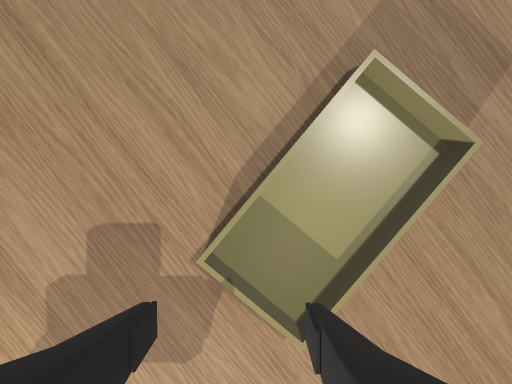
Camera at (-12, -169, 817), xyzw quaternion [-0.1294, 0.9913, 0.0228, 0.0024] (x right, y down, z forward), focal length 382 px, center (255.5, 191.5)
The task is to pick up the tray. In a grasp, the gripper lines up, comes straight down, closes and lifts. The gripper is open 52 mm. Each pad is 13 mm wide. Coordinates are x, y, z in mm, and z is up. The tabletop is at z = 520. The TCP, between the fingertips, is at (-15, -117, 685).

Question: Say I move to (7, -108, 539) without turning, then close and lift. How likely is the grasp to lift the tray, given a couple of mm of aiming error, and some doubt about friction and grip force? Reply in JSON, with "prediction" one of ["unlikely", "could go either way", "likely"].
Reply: {"prediction": "likely"}

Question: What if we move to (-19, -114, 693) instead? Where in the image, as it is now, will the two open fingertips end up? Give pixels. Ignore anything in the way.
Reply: (162, 340) and (319, 341)

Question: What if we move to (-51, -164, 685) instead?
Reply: (292, 216) and (443, 217)

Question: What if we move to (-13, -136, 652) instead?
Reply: (185, 249) and (304, 249)

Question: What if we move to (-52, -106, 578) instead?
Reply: (255, 286) and (337, 287)

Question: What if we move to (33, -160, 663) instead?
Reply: (84, 167) and (213, 168)

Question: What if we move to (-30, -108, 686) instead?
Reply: (191, 356) and (339, 357)

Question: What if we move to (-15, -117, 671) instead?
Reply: (167, 305) and (300, 306)

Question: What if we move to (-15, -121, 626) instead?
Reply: (190, 268) and (293, 269)
